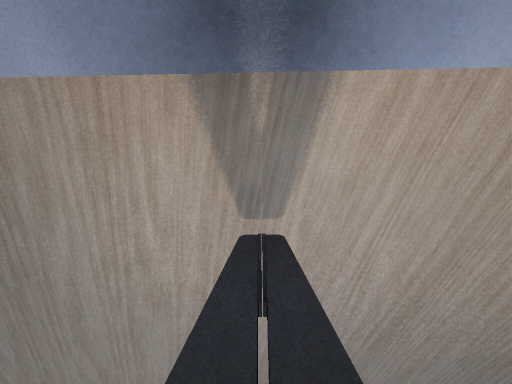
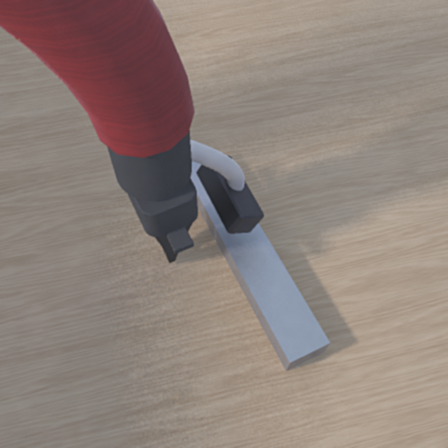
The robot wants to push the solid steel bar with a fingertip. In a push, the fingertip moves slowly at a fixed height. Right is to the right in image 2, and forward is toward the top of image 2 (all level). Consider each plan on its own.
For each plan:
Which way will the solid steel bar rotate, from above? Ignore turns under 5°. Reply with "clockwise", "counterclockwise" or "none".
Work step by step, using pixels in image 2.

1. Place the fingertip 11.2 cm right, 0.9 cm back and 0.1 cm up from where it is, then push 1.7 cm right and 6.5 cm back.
Center of mass: [247, 250]
Path: [292, 266] to [318, 336]
Looking along the push, its line passes 3.6 cm left of the center of mass.
The fingertip meets that side 79° from head-on, so it slides along it, and the force ends up near the center of mass.
Answer: none

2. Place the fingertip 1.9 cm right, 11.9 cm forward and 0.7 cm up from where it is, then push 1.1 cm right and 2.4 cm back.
Center of mass: [247, 250]
Path: [194, 149] to [204, 169]
Looking along the push, its line passes 0.1 cm left of the center of mass.
That leaves almost no lever to turn it.
Answer: none

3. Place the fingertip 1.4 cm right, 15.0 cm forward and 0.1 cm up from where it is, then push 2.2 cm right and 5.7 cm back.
Center of mass: [247, 250]
Path: [189, 130] to [209, 174]
Looking along the push, its line passes 0.1 cm right of the center of mass.
That leaves almost no lever to turn it.
Answer: none
